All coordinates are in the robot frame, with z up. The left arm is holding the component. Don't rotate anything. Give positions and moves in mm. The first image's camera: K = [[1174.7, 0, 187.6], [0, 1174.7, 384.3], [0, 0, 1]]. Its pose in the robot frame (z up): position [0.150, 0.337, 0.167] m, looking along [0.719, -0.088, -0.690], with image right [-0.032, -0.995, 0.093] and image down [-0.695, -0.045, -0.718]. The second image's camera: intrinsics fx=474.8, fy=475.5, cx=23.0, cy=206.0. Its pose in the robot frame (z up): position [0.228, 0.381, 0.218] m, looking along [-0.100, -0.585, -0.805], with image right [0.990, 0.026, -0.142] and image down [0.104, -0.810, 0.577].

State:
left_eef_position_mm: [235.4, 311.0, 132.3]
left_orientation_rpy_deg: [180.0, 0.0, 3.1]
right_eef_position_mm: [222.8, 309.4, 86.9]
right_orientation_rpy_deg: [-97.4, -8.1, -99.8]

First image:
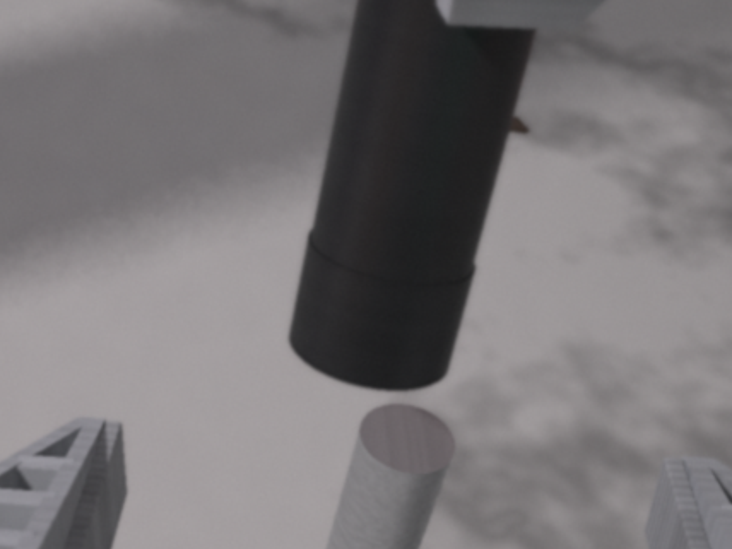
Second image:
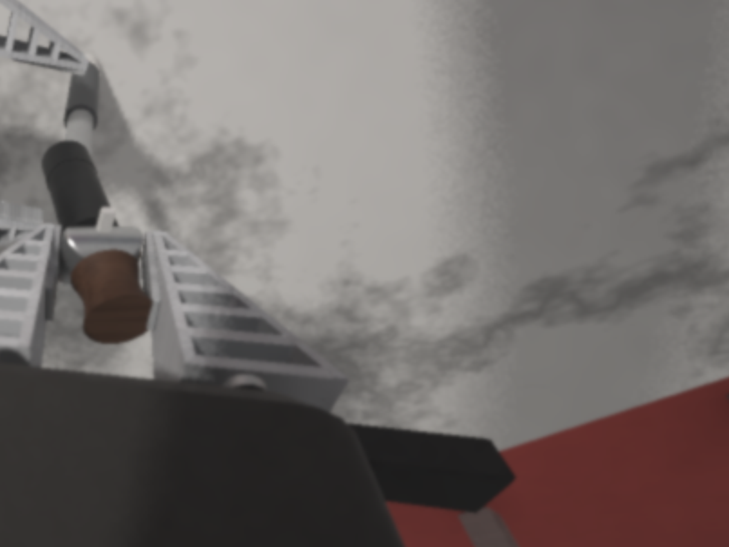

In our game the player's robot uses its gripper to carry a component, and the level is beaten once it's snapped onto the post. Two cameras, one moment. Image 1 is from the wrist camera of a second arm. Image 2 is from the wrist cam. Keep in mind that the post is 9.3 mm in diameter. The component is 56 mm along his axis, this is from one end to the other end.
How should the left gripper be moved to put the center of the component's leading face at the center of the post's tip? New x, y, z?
[238.5, 303.9, 118.9]
